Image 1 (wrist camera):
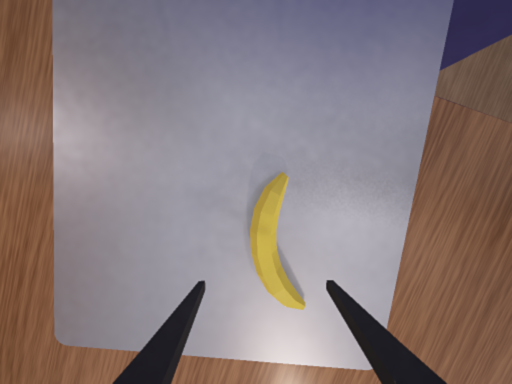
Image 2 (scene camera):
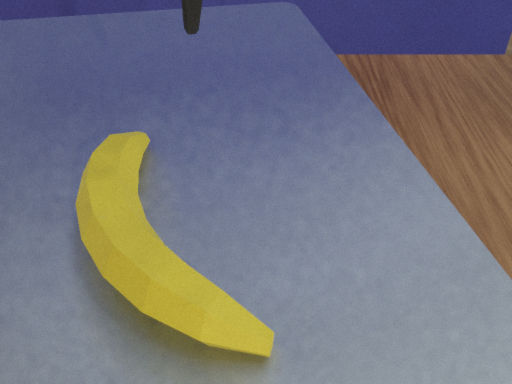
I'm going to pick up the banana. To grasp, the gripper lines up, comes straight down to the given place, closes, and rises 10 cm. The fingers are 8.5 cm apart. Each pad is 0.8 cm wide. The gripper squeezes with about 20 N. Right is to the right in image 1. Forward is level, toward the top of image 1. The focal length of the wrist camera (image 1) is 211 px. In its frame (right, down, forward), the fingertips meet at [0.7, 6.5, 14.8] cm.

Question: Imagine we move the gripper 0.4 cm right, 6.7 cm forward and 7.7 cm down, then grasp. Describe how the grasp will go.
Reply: It slips out as the fingers close.

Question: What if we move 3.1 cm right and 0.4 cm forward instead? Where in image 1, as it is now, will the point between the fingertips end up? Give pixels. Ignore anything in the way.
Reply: [310, 278]

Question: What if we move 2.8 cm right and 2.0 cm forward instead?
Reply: [306, 257]
